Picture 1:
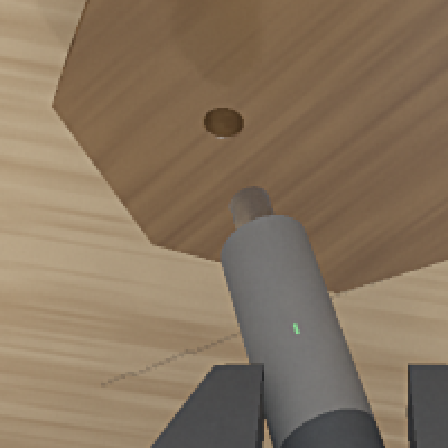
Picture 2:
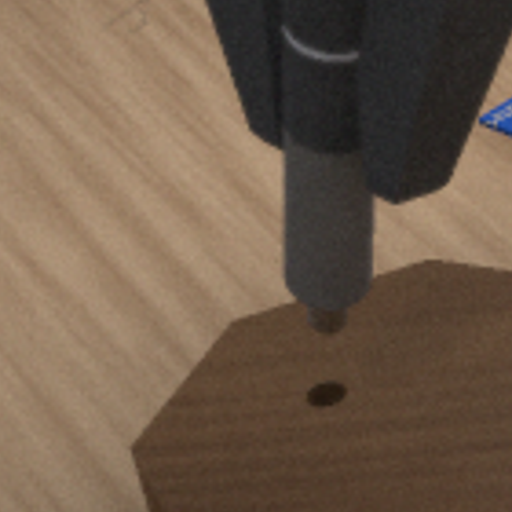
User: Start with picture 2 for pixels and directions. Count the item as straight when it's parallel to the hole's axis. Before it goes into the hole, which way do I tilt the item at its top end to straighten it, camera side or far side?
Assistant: Far side

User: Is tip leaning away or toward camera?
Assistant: away

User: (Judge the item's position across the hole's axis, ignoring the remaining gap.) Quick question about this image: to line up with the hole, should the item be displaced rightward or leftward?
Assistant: It should be displaced leftward.

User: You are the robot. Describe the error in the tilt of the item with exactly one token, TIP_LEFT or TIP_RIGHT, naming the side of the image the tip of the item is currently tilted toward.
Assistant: TIP_LEFT

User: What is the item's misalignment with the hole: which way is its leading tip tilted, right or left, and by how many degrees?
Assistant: Left, 9 degrees

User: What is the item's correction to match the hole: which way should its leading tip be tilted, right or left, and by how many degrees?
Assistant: Right, 9 degrees

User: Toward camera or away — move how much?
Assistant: 3 mm away from the camera.

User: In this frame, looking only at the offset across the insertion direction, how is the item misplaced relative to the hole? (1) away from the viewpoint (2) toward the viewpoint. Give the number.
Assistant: 2
